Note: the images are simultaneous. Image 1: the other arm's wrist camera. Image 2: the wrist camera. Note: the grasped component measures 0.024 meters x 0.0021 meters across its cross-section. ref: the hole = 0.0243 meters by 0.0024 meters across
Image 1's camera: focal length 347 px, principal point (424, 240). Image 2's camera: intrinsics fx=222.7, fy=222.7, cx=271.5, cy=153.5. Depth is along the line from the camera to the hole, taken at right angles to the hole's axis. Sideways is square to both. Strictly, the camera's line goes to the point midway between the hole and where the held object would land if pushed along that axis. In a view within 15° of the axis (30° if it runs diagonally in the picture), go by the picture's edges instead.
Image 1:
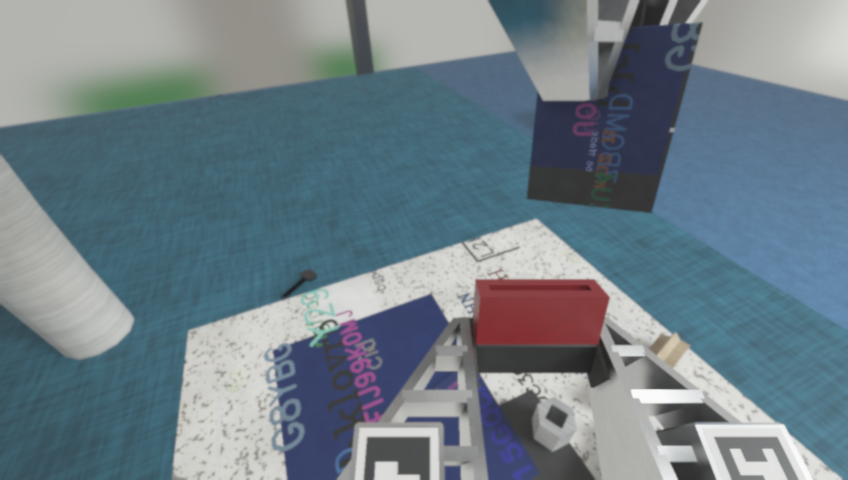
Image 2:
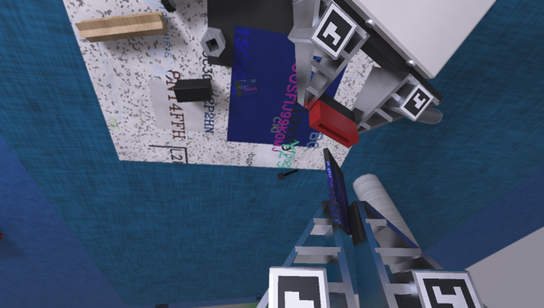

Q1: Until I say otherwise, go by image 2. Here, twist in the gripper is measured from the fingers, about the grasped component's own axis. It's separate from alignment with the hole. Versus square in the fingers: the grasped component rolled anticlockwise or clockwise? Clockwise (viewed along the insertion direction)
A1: anticlockwise

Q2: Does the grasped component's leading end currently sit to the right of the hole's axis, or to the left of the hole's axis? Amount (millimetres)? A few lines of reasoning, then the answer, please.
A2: Leading end at (333, 161), hole at (335, 134)
Gap along the axis ≈ 21.6 mm
Pushed straight in, it lands at (329, 127)
Its miss has a component of 4.8 px to the left
Scale that way ≈ 1.92 px/mm
Offset = 4.8 / 1.92 = 2.5 mm
Answer: 2.5 mm left

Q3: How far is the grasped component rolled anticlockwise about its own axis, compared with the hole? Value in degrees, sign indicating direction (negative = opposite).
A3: -26

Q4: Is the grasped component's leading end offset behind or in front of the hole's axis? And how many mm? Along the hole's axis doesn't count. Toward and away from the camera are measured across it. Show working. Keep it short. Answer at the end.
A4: Image 2: leading end at (333, 161), hole at (335, 134)
Image 1: leading end at (585, 204), hole at (539, 287)
Let g be the gap along the axis, d the offset away from image 2's camera, and s the offset to the right in image 2
s ≈ -2.5 mm
In image 2 it looks 12.7 mm out along the axis: 0.76 g + 0.64 d + 0.01 s = 12.7
In image 1 it looks 6.4 mm across the axis (right is positive): -0.95 d - 0.3 s = 6.4
Solving: g = 21.8 mm, d = -5.9 mm
Answer: 5.9 mm in front

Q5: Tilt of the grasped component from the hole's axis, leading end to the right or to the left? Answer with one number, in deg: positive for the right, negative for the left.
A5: -2

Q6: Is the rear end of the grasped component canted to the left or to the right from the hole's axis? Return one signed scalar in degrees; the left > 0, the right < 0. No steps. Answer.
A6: -2
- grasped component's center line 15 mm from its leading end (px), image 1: (598, 131)
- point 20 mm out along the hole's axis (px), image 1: (552, 209)
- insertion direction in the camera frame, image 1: [0.00, 0.91, 0.41]
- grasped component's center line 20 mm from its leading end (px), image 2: (339, 200)
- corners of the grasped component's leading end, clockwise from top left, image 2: (322, 148), (327, 147), (342, 172), (338, 173)
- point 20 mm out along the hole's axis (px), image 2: (339, 164)
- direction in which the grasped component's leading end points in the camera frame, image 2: [0.03, -0.81, 0.59]
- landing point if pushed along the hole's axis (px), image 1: (567, 291)
